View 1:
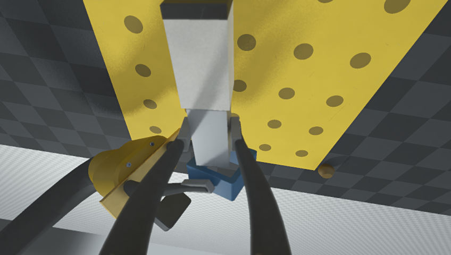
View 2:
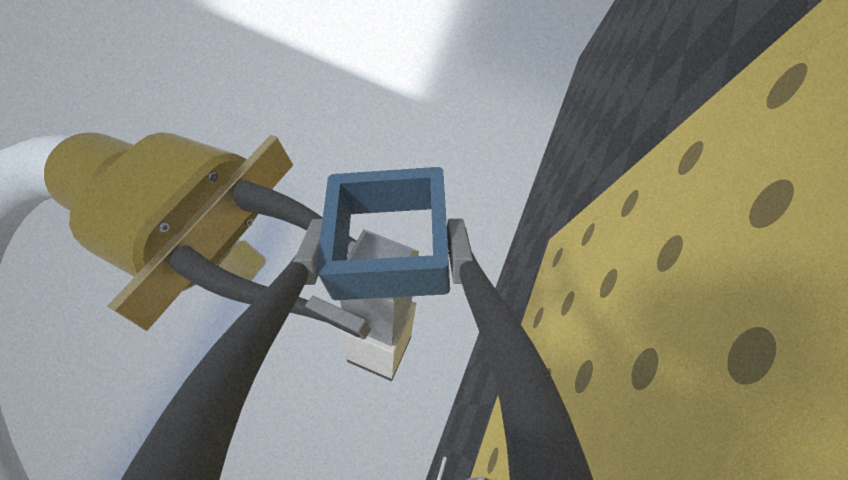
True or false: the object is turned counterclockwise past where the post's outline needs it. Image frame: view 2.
True
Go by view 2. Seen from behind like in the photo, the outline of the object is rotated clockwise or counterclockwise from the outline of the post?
counterclockwise
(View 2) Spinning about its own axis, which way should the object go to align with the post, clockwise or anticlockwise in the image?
It should go clockwise.
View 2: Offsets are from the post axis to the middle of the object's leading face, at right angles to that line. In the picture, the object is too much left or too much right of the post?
Too much right
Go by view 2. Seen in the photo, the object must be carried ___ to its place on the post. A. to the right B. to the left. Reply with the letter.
B
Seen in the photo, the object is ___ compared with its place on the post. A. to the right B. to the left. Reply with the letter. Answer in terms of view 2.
A
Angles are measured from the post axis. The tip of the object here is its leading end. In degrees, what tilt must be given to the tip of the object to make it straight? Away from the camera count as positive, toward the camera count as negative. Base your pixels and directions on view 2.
+4°
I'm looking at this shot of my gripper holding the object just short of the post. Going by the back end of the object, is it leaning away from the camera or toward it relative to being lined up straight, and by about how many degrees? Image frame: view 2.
Away from the camera, 4°
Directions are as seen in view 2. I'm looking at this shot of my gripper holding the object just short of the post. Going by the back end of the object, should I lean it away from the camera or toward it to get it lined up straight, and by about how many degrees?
Toward the camera, 4°
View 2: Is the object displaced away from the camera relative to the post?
Yes
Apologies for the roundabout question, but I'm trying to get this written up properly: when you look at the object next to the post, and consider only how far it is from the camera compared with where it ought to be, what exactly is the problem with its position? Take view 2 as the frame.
It's too far from the camera
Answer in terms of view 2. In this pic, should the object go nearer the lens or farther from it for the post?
Nearer
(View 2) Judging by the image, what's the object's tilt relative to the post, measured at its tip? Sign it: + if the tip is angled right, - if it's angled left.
9°
